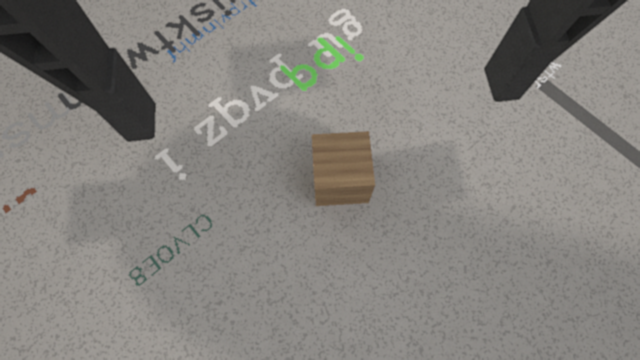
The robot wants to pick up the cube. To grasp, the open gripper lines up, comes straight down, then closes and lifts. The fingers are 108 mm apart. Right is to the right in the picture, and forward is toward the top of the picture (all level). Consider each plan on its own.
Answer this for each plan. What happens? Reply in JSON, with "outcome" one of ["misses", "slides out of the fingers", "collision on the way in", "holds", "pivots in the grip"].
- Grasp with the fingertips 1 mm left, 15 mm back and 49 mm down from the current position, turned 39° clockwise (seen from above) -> {"outcome": "slides out of the fingers"}
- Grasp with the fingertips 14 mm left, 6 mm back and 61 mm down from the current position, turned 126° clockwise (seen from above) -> {"outcome": "slides out of the fingers"}
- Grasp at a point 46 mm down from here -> {"outcome": "holds"}
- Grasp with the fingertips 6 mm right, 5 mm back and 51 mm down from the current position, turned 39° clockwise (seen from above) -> {"outcome": "holds"}
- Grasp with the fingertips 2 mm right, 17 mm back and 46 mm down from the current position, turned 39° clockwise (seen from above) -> {"outcome": "slides out of the fingers"}
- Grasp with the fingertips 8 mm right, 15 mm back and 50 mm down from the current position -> {"outcome": "holds"}
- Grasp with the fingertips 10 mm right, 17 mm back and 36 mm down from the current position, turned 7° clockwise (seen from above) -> {"outcome": "misses"}
